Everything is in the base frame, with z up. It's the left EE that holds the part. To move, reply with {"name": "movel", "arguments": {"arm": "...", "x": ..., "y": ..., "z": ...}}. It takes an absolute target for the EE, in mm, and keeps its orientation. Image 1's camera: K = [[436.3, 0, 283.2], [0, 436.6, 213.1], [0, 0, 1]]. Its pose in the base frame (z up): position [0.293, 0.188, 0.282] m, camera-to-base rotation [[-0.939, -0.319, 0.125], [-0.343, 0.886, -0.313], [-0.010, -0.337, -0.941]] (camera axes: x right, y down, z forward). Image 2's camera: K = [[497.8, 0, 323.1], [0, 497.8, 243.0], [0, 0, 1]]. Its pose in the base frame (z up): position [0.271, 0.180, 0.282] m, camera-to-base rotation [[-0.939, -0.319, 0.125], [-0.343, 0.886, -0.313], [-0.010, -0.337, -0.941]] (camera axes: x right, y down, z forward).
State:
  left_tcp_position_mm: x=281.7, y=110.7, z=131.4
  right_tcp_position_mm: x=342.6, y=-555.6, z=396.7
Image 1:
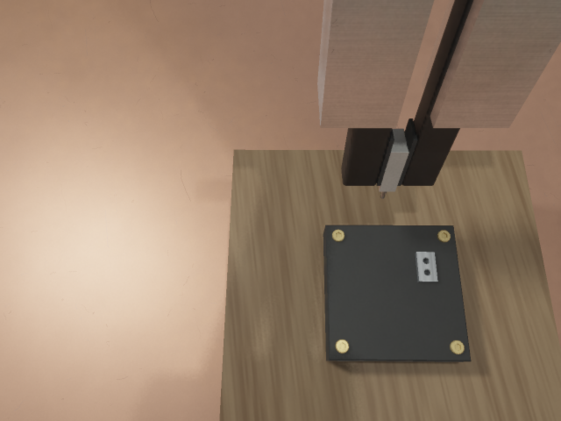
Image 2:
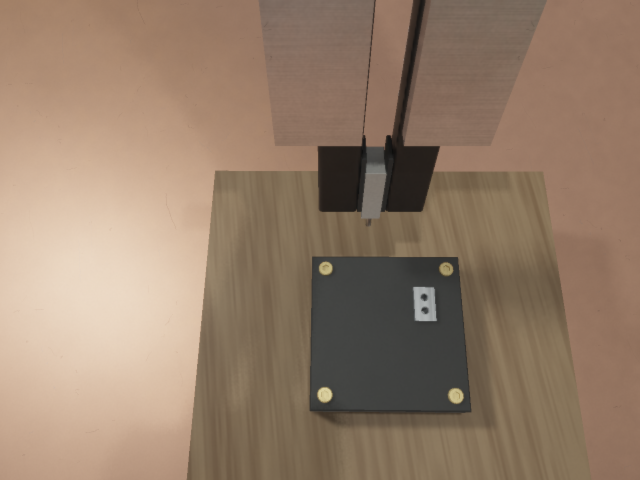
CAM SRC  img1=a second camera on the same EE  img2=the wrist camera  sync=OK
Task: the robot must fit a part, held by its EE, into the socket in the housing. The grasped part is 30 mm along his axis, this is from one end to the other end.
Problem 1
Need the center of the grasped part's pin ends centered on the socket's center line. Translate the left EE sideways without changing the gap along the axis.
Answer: {"name": "movel", "arguments": {"arm": "left", "x": 251.9, "y": 126.2, "z": 131.4}}

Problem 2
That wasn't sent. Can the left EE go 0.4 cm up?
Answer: {"name": "movel", "arguments": {"arm": "left", "x": 281.7, "y": 110.7, "z": 135.4}}
